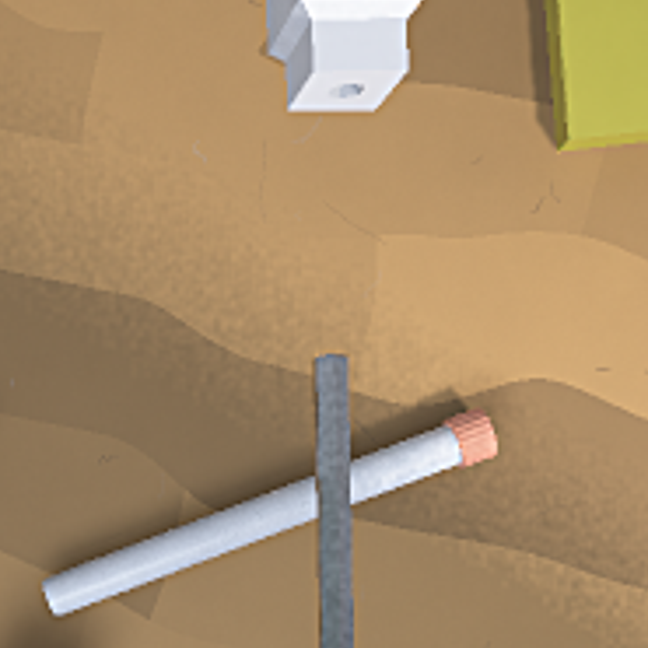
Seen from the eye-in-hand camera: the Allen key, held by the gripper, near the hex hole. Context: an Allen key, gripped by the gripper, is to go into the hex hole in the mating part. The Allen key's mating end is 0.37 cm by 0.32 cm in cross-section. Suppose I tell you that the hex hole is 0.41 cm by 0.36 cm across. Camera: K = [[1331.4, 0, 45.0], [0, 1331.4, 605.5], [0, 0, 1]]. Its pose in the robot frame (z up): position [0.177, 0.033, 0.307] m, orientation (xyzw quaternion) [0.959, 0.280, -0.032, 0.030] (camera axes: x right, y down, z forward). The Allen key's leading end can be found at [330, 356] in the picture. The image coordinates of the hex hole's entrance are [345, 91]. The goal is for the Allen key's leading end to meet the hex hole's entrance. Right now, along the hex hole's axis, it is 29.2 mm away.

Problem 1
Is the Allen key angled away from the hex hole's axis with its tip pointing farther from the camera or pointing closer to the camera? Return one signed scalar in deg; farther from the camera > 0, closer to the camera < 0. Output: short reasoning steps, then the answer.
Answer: If it were straight, the Allen key would be seen about 79° from end-on
It's seen about 80° from end-on
Its rear end leans 80 - 79 = 1° farther from the camera, so its tip points closer to the camera
Answer: -1

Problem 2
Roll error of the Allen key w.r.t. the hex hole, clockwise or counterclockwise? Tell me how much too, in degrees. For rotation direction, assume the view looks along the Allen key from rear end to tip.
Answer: Hard to tell from this view: probably between 17 degrees clockwise and 28 degrees counterclockwise. I'd look again from closer, or from another side.

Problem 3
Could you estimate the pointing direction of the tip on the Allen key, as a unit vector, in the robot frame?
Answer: [-0.56, 0.83, -0.03]

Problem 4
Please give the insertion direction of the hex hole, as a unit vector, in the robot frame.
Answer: [-0.57, 0.82, -0.05]

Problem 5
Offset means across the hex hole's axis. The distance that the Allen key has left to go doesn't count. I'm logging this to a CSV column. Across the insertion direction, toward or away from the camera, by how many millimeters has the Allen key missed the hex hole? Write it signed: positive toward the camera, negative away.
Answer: 5.6

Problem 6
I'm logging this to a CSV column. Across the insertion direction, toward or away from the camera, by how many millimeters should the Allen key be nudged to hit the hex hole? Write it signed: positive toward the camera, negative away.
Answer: -5.6
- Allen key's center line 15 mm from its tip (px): [333, 502]
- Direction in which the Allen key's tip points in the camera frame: [-0.02, -1.00, -0.01]
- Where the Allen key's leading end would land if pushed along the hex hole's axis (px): [318, 73]
